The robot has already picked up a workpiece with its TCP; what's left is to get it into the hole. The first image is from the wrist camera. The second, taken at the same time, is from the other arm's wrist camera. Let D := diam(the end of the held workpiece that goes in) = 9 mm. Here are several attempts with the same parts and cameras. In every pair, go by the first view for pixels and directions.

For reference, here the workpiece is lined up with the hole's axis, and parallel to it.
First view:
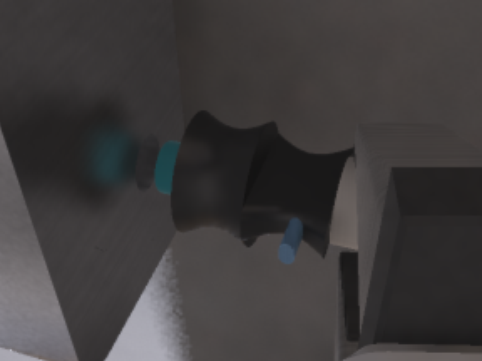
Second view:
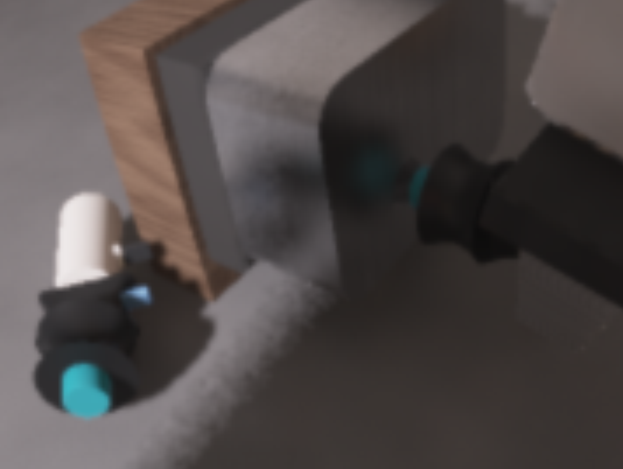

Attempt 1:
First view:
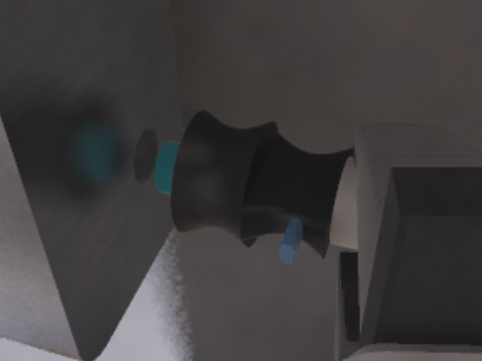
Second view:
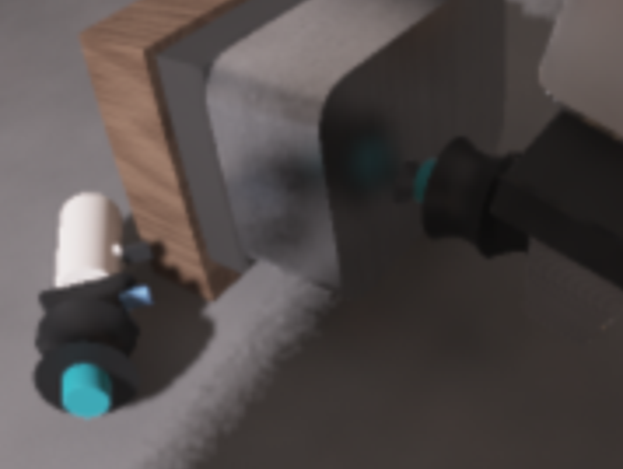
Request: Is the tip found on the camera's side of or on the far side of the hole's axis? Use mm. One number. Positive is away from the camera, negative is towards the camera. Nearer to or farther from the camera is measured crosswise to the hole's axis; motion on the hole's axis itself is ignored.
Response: -1.5
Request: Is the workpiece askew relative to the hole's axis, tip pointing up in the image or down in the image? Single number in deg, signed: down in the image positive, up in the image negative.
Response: 0
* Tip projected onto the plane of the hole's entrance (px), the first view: [141, 162]

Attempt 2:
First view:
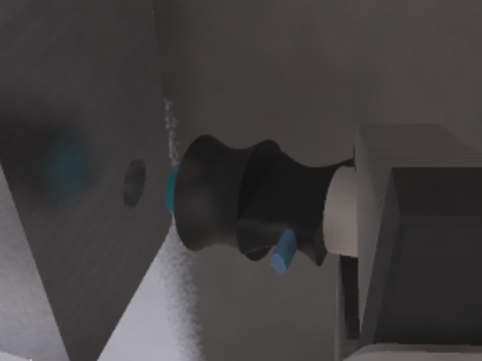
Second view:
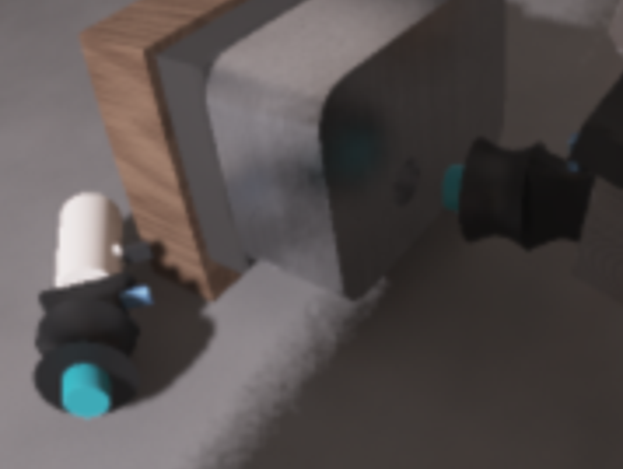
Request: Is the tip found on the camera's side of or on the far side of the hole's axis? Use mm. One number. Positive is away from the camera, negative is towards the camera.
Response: -1.8
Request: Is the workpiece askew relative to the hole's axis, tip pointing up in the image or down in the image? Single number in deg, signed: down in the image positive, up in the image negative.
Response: 4
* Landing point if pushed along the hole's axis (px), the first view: [131, 181]

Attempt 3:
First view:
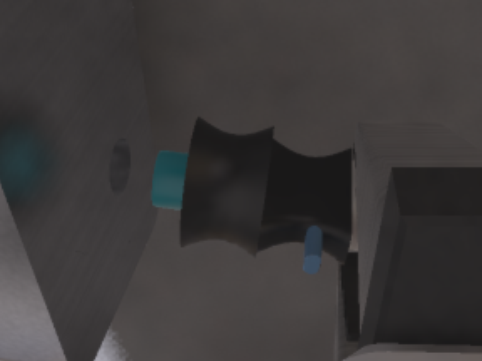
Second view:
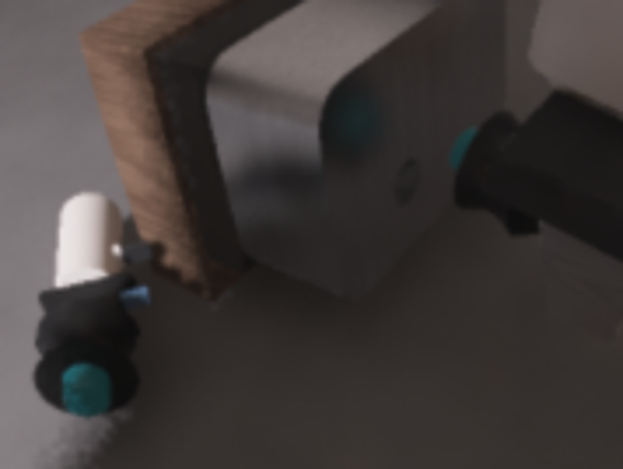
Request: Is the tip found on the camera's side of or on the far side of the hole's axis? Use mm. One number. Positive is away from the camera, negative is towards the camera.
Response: -9.6
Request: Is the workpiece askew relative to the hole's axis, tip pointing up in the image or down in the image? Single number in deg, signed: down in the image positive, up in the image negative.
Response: -1
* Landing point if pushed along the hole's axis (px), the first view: [98, 171]

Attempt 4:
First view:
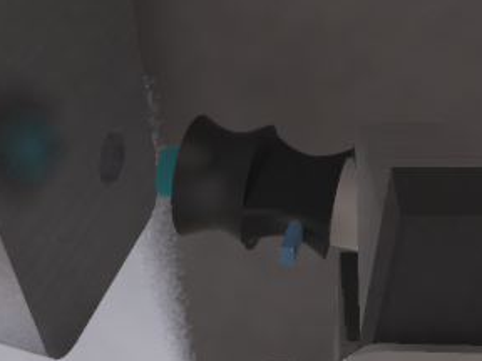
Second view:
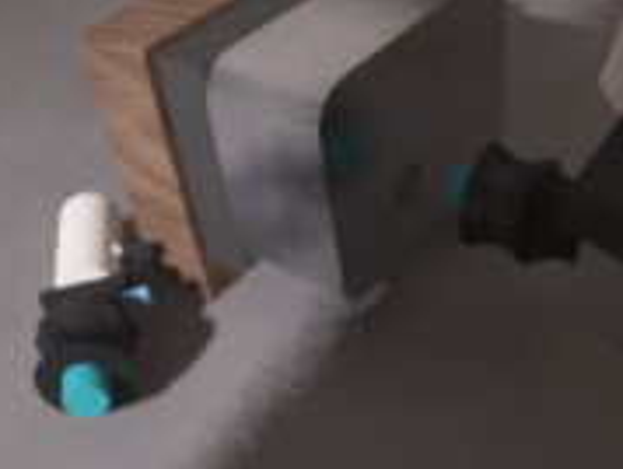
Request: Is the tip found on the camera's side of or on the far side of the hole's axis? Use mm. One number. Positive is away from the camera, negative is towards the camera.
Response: -2.2
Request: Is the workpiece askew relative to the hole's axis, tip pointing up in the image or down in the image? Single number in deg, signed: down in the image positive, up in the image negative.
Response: 1
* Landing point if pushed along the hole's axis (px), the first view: [106, 160]

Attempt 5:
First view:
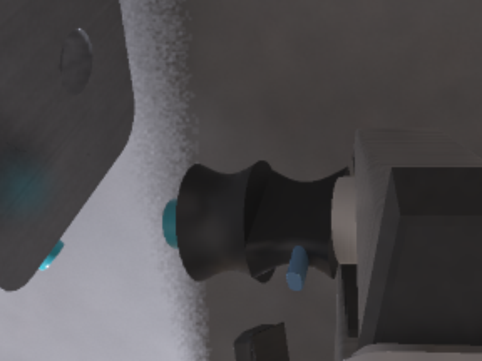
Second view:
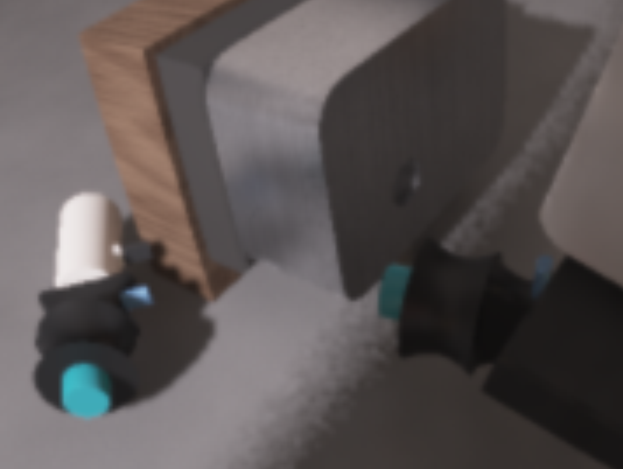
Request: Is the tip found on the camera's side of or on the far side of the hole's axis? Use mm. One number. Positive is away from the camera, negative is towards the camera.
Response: 17.7
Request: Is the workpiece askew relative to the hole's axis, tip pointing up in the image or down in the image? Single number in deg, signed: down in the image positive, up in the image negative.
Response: 13
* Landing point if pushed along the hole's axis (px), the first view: [102, 207]
